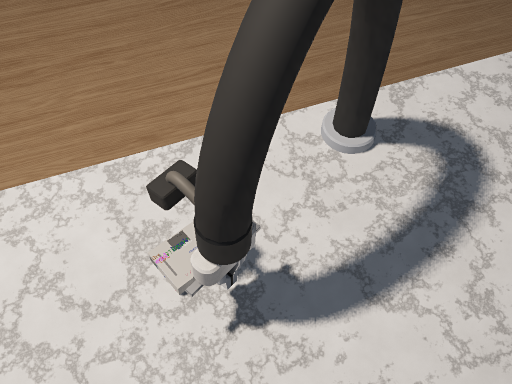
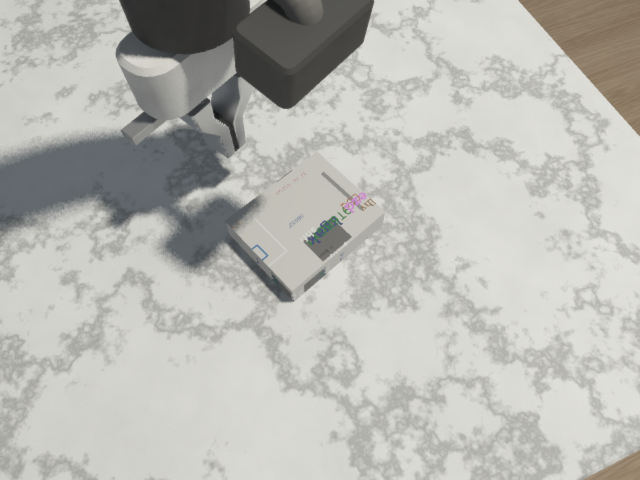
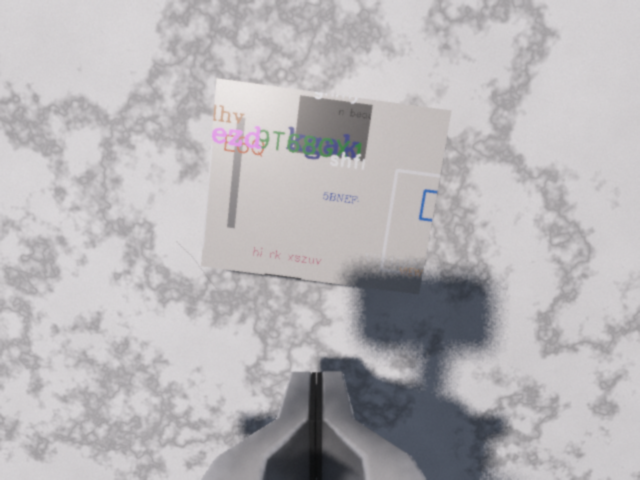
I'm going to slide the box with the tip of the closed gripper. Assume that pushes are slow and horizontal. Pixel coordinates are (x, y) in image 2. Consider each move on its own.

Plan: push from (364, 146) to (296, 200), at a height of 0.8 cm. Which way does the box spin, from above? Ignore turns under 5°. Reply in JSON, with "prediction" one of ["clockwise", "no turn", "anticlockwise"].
{"prediction": "anticlockwise"}

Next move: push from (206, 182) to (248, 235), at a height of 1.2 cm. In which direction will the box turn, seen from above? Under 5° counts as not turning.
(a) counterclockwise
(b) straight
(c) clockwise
a

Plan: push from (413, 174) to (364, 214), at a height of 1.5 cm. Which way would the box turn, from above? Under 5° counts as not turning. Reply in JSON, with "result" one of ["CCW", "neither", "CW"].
{"result": "CW"}
